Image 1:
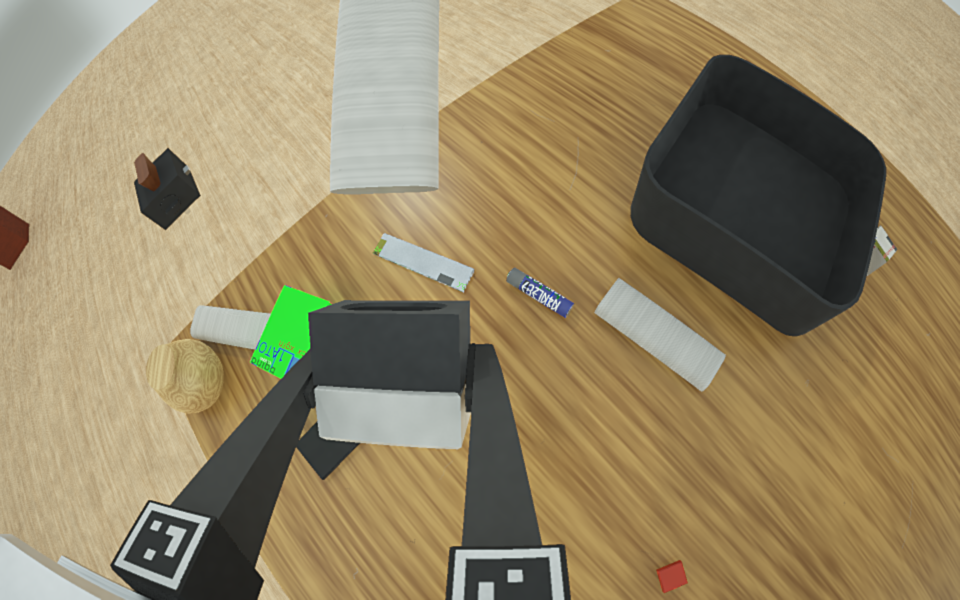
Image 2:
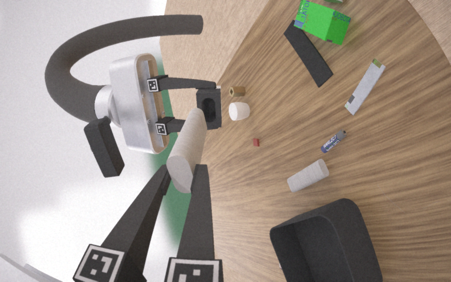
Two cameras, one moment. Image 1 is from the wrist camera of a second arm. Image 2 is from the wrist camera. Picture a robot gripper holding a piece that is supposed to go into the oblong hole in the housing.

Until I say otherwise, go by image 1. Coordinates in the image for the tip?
(383, 190)

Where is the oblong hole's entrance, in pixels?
(393, 306)

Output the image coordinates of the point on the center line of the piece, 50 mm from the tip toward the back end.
(388, 11)

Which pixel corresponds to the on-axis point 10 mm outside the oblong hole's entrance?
(392, 268)

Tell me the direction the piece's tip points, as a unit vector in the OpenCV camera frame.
[0.01, 0.99, 0.12]

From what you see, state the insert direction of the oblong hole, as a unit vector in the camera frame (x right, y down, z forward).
[0.01, 0.99, 0.12]

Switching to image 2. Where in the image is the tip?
(198, 121)

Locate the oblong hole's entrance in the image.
(208, 110)

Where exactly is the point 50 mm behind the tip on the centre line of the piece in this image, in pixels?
(189, 148)

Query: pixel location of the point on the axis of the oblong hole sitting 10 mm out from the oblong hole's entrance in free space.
(208, 114)

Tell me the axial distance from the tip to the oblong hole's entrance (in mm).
29.9 mm

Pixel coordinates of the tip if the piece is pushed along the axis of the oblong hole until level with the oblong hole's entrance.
(201, 111)

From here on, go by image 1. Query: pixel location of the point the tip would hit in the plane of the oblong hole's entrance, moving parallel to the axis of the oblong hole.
(386, 310)

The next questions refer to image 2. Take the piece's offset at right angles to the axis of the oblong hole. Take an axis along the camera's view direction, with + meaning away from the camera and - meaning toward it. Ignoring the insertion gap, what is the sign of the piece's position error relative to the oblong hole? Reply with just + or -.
+

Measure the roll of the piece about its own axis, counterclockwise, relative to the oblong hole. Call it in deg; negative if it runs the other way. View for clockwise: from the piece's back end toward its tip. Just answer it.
9

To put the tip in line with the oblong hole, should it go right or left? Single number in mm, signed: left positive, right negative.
-6.9

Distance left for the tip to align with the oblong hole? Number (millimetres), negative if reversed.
-6.9

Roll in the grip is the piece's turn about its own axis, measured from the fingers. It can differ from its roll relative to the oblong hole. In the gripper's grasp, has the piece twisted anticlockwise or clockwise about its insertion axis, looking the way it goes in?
Anticlockwise

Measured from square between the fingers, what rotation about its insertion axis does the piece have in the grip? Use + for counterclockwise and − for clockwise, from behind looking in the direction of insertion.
9°

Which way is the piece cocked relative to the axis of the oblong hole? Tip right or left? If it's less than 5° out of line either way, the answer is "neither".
neither
